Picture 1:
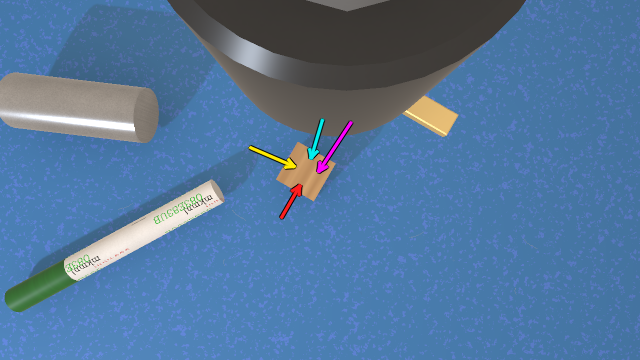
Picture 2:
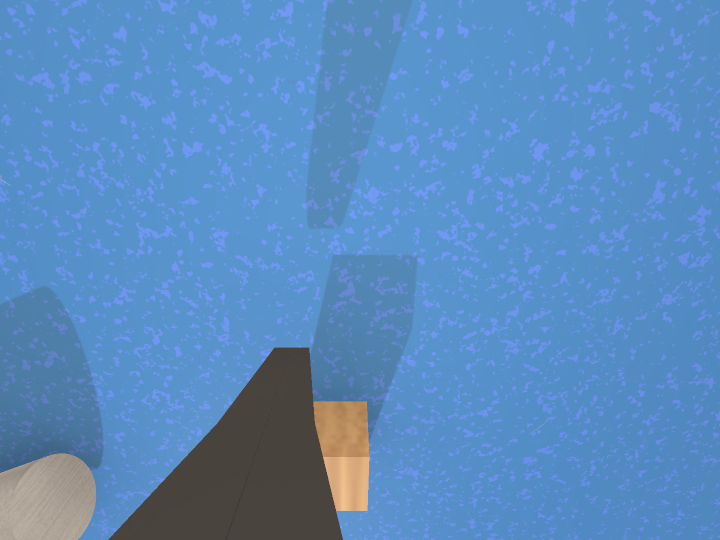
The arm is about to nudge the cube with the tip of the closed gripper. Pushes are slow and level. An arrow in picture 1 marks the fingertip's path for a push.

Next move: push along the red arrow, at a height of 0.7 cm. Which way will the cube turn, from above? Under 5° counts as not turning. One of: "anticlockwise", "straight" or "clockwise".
straight
